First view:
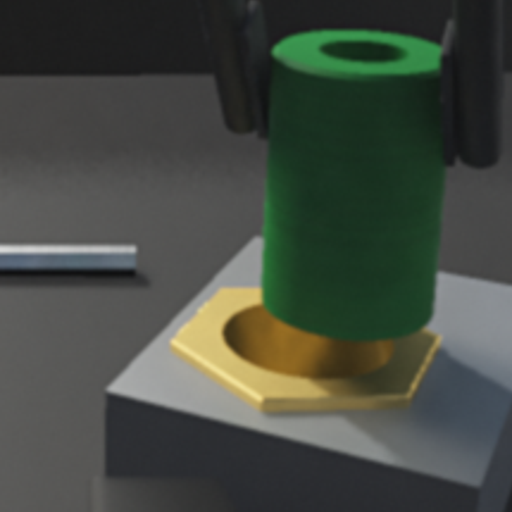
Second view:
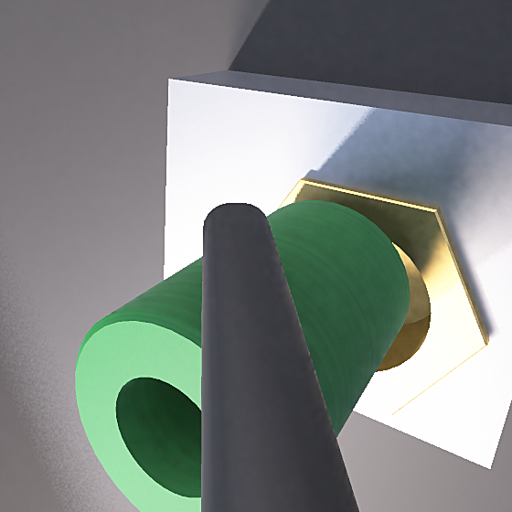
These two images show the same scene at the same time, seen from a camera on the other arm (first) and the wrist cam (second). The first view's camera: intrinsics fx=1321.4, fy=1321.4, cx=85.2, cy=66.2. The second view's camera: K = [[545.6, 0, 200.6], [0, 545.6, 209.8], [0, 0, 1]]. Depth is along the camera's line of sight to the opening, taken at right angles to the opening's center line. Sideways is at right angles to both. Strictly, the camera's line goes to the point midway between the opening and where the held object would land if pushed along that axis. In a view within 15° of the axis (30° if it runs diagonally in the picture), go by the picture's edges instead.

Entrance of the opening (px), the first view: (306, 337)
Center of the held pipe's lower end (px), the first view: (346, 301)
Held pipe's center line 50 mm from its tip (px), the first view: (361, 75)
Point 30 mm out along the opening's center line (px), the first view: (314, 206)
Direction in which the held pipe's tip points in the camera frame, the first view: [-0.01, 0.96, 0.27]
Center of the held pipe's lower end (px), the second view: (321, 281)
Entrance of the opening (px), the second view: (346, 299)
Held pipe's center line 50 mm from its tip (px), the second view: (188, 415)
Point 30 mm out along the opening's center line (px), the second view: (290, 365)
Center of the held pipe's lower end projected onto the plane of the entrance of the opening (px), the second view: (336, 267)
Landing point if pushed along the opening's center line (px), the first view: (343, 338)

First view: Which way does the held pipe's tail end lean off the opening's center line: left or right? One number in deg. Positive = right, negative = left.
0

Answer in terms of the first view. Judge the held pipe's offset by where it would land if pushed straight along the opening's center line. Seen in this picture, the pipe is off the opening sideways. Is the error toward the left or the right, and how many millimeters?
Toward the right, 7.7 mm

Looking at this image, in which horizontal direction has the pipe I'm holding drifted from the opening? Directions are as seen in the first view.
To the right.
